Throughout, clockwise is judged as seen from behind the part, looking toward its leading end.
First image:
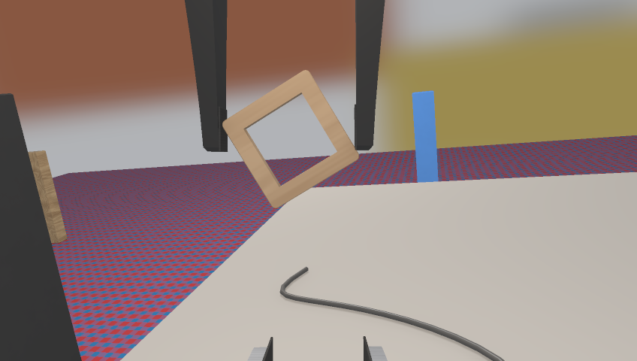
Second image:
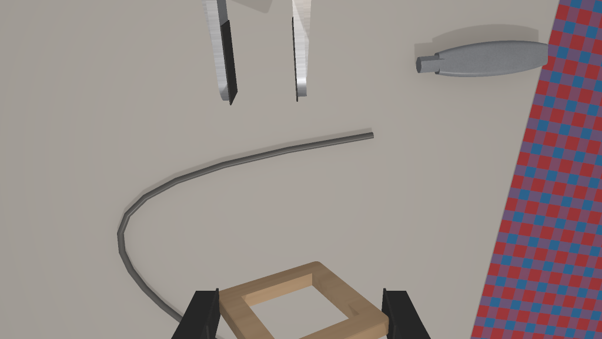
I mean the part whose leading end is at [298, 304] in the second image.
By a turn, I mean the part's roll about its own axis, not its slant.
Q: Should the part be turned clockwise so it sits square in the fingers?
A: no
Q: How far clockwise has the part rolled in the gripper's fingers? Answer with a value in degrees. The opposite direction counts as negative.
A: 31
